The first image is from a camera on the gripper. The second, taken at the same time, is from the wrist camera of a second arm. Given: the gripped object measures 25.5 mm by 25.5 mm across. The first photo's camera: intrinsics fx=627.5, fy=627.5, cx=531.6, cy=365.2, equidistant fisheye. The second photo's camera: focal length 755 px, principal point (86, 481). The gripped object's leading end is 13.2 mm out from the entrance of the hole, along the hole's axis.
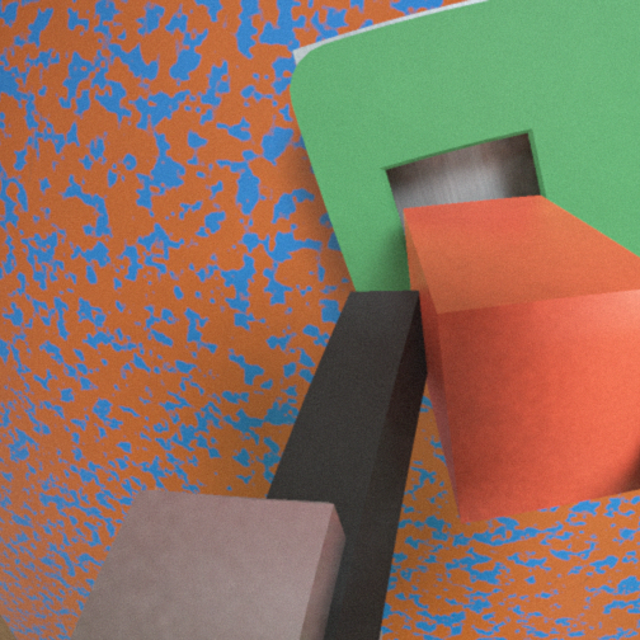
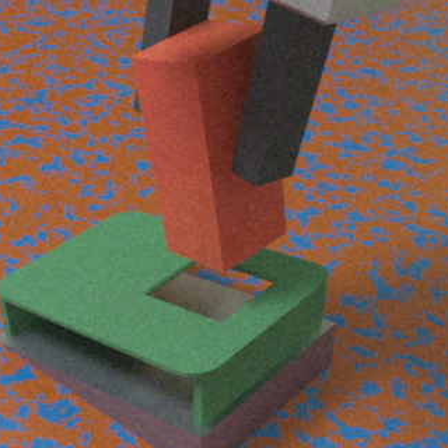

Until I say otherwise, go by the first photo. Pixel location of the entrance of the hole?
(473, 218)
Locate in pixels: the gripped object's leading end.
(477, 267)
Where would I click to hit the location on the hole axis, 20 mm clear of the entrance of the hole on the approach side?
(484, 254)
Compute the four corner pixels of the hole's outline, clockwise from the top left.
(384, 170), (528, 133), (555, 263), (424, 298)
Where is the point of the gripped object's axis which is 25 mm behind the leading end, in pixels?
(505, 312)
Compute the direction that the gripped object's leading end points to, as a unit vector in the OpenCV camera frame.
[-0.25, -0.41, 0.88]
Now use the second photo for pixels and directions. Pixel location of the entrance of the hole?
(210, 286)
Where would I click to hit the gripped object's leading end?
(225, 242)
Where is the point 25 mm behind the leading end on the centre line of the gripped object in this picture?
(215, 162)
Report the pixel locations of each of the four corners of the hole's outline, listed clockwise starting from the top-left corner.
(145, 292), (201, 255), (275, 279), (220, 320)
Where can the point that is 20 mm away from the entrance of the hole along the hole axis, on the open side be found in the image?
(210, 225)
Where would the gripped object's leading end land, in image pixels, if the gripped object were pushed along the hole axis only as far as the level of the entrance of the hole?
(224, 280)
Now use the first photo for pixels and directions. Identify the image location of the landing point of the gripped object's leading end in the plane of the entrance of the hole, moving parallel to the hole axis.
(470, 242)
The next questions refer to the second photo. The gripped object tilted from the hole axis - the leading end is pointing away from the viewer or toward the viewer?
Away
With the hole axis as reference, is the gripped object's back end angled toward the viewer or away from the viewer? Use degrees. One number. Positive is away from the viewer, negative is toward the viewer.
-2
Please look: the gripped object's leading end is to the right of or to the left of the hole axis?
Right
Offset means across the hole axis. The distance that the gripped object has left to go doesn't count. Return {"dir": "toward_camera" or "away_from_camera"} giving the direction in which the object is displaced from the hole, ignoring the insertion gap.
{"dir": "away_from_camera"}
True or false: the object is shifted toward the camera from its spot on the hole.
False
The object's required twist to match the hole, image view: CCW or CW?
CCW
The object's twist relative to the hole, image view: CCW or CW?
CW
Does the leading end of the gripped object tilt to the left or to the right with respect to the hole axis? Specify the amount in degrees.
8° right
